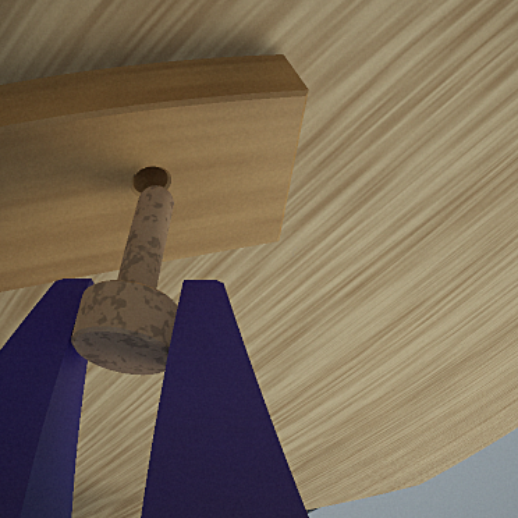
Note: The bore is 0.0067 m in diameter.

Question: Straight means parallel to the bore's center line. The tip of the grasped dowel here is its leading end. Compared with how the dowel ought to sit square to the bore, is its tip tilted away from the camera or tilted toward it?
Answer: Toward it
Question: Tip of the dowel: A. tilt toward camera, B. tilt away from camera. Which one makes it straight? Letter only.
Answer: B
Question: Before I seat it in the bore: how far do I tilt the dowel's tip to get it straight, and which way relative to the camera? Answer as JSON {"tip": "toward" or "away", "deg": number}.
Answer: {"tip": "away", "deg": 2}
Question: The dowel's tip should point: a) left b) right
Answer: a
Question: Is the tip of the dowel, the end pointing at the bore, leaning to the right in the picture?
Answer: Yes
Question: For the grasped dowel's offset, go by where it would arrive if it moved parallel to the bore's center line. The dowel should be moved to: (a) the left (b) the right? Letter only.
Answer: a
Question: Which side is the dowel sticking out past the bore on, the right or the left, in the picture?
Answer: right
